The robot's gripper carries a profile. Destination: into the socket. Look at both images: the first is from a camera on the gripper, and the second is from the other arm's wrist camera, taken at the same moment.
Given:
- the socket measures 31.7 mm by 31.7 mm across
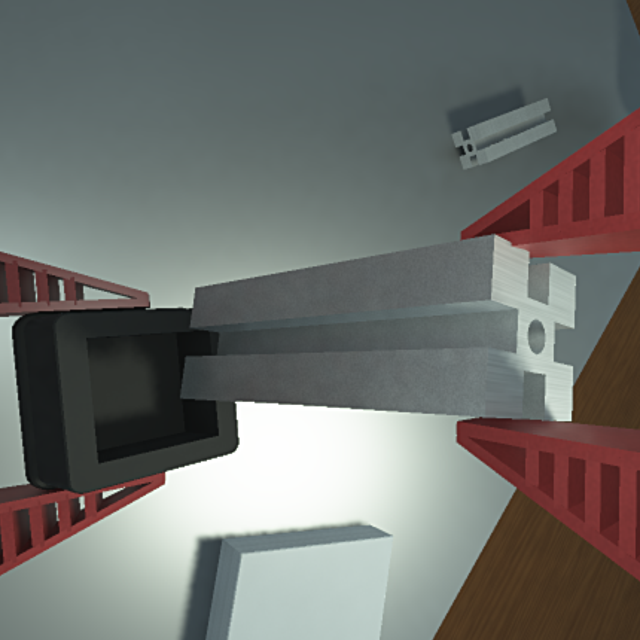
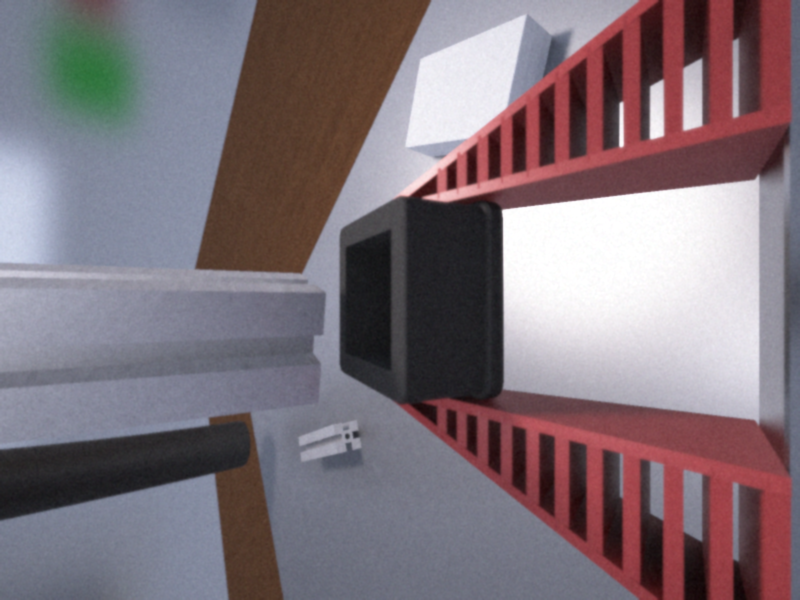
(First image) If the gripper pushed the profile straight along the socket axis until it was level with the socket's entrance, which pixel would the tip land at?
(220, 350)

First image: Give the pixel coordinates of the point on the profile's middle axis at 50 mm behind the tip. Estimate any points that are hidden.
(355, 344)

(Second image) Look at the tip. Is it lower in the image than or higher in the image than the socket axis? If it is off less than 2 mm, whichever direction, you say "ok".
lower

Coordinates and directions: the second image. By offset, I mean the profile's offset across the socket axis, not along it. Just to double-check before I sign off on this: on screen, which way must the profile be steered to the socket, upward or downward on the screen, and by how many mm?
Upward, 9 mm

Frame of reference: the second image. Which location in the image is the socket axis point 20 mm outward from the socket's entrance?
(285, 299)

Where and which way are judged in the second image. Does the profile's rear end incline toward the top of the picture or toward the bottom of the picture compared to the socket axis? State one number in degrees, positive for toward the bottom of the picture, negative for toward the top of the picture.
0

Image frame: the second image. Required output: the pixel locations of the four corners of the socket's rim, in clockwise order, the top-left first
(345, 246), (391, 228), (391, 371), (345, 353)

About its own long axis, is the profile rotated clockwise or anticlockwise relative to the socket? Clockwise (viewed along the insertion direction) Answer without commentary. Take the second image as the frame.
clockwise

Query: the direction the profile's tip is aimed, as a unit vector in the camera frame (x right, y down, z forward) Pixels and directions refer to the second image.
[0.88, 0.00, 0.47]

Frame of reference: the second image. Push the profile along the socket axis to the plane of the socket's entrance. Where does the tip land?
(342, 331)

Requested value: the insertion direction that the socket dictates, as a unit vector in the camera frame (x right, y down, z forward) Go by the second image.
[0.89, 0.00, 0.45]

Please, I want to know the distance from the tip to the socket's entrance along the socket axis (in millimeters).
11 mm

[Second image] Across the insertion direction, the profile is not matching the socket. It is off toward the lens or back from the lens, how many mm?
Back from the lens, 19 mm.

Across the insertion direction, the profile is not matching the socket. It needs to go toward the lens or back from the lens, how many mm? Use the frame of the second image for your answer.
Toward the lens, 19 mm.

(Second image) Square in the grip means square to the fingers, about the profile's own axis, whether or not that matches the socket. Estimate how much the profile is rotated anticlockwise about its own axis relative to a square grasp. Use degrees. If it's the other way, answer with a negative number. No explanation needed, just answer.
-8

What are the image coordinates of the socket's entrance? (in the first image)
(158, 391)

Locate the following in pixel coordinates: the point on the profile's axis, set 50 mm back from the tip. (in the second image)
(90, 340)

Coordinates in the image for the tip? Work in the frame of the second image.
(308, 332)

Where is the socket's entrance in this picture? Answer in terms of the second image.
(365, 299)

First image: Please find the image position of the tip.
(239, 349)

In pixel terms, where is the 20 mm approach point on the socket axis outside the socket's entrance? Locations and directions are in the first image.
(196, 392)

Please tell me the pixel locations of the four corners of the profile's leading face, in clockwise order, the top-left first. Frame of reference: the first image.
(195, 287), (289, 308), (279, 403), (179, 398)

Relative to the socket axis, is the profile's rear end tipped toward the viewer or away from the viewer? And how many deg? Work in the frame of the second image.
toward, 1°
